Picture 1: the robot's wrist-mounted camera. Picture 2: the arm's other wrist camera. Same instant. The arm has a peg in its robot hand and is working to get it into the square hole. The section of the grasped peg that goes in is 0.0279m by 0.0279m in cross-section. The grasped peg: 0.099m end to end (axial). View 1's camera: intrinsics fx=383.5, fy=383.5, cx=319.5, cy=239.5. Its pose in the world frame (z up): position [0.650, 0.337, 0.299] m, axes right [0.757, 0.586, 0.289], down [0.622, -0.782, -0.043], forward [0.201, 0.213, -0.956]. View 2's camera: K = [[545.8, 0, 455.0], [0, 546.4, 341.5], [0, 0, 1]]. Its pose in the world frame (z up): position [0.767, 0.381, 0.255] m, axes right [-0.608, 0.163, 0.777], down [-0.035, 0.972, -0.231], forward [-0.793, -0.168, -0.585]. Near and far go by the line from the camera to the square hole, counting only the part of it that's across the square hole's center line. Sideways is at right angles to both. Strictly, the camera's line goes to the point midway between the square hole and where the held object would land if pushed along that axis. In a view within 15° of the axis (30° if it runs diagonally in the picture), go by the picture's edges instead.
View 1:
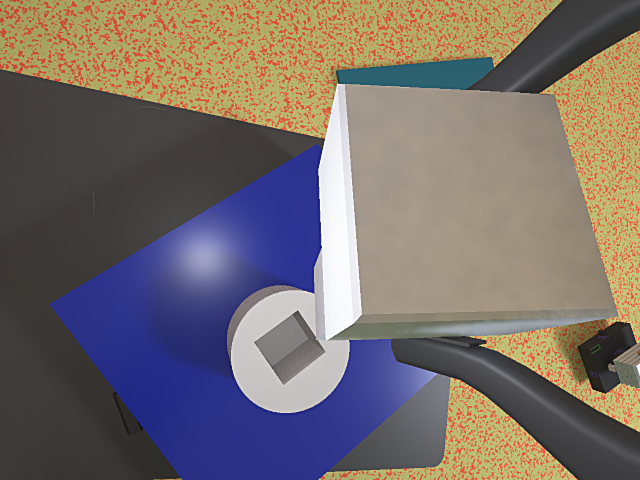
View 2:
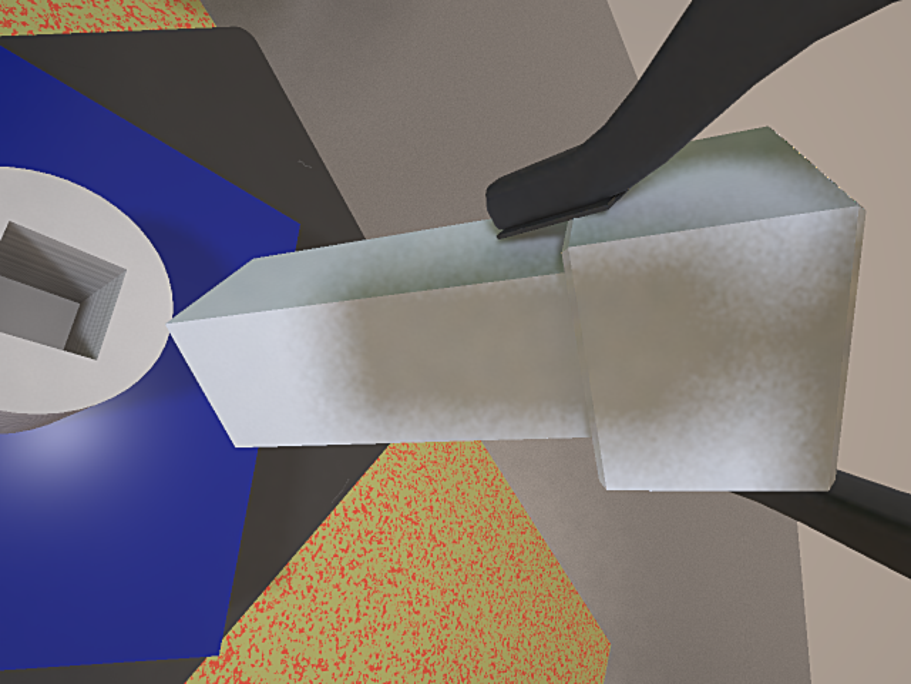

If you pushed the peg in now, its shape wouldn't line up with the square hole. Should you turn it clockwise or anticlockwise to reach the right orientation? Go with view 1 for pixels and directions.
Turn it anticlockwise.
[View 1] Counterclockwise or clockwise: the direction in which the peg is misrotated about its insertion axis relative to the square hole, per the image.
clockwise
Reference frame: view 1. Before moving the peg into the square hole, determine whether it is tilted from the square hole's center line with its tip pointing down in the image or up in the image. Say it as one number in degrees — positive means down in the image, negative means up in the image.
+17
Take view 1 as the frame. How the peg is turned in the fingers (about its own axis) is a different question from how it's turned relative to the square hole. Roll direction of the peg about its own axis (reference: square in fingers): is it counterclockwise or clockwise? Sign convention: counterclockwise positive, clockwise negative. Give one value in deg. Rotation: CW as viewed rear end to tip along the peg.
+1
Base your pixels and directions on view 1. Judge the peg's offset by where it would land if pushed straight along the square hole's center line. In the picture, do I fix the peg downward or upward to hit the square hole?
Fix it downward in the picture.
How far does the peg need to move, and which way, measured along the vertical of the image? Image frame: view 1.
31 mm toward the bottom
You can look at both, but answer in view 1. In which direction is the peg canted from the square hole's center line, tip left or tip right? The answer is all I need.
Right
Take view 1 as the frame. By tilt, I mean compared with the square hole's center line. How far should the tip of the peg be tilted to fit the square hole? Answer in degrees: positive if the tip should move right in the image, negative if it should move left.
-10°
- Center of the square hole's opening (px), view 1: (290, 347)
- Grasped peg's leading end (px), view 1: (350, 302)
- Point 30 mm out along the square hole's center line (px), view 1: (304, 361)
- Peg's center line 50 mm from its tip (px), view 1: (384, 270)
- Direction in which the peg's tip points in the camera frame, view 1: [-0.11, 0.33, 0.94]
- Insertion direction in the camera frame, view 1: [-0.29, 0.04, 0.96]
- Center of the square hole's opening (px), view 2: (54, 292)
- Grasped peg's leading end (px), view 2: (244, 349)
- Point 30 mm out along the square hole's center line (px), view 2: (98, 256)
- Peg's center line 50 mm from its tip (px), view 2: (479, 325)
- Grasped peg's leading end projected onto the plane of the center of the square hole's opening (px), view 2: (111, 403)
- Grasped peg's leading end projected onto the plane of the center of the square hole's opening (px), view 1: (306, 289)
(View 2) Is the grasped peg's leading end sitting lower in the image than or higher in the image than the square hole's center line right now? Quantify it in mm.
Lower, 32 mm
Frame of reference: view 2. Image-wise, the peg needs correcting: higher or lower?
Higher
